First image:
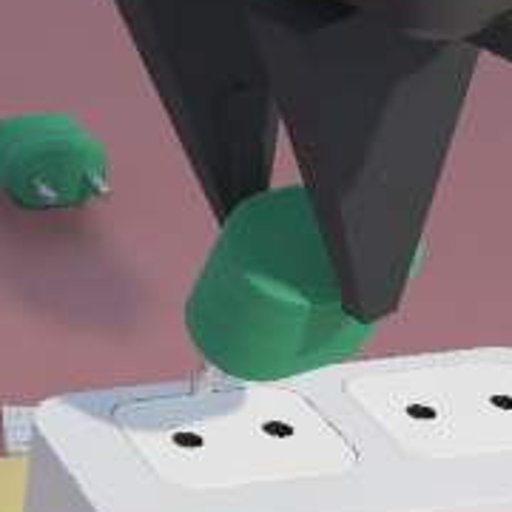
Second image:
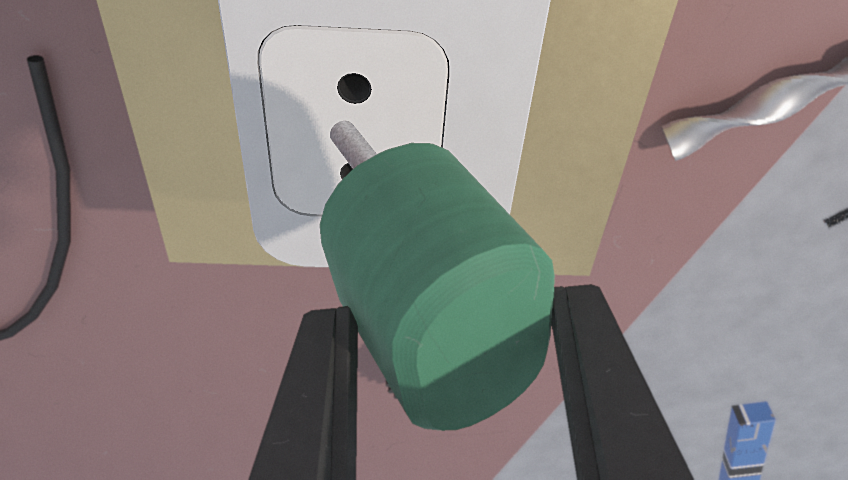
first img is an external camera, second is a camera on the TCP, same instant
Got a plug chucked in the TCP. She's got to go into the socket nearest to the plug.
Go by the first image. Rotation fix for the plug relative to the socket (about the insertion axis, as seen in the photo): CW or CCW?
CW
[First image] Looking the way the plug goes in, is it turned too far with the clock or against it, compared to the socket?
Against it
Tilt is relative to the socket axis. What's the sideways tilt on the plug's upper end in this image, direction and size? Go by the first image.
Right, 13°
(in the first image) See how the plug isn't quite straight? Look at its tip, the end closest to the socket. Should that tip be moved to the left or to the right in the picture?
Right
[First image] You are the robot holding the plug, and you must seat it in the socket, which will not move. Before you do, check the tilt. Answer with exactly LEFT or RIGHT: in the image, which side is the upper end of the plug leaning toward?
RIGHT
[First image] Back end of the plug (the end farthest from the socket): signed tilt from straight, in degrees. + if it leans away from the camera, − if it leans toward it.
-24°
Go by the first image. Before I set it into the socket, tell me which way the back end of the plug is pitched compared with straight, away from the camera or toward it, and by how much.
Toward the camera by 24°
